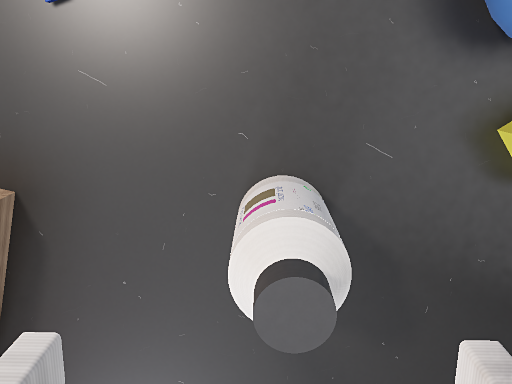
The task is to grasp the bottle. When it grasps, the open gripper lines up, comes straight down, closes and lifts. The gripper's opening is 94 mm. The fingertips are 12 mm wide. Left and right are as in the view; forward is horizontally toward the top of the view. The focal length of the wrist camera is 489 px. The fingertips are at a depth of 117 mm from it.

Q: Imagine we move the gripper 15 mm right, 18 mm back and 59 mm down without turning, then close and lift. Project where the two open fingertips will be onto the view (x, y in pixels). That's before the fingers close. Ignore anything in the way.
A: (171, 312) and (429, 316)

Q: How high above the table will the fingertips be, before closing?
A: 95 mm

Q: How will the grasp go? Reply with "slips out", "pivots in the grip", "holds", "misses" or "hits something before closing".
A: holds
